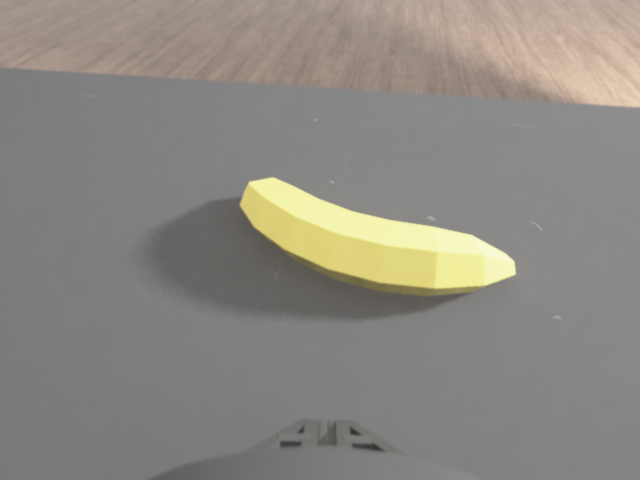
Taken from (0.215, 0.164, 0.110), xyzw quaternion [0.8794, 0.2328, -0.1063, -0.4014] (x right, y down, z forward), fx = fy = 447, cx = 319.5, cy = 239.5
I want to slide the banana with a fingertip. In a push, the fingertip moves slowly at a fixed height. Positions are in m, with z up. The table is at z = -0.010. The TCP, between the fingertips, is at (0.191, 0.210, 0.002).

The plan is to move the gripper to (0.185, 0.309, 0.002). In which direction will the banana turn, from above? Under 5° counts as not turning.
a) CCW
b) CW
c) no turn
a

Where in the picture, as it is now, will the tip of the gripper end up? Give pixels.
(434, 213)

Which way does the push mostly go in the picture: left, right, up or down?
up

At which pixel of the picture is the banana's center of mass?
(349, 238)

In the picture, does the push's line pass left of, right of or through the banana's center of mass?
Right of it

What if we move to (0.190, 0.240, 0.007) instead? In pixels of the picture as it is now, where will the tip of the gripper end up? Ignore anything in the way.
(376, 334)

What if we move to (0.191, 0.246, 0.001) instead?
(385, 333)

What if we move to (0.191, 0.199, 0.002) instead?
(302, 478)
